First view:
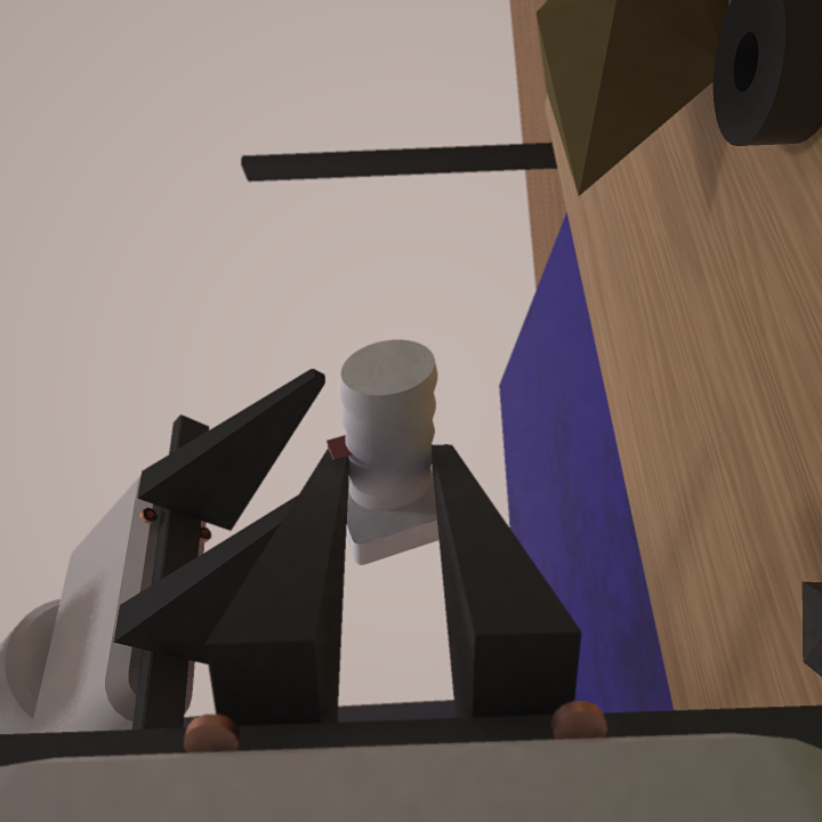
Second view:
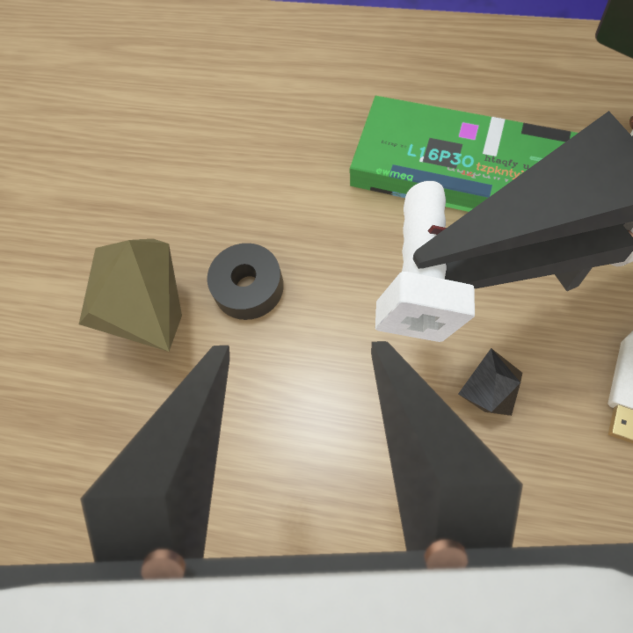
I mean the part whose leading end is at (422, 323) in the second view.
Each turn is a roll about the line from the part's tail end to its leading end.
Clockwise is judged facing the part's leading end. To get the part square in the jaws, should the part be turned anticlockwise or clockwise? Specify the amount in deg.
Anticlockwise, 18°

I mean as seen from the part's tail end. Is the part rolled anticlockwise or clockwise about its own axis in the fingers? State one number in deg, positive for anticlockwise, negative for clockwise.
18

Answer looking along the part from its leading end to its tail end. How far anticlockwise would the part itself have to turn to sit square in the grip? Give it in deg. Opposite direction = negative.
18

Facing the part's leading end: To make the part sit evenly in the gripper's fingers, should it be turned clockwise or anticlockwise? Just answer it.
Anticlockwise

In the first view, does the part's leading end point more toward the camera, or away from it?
Away
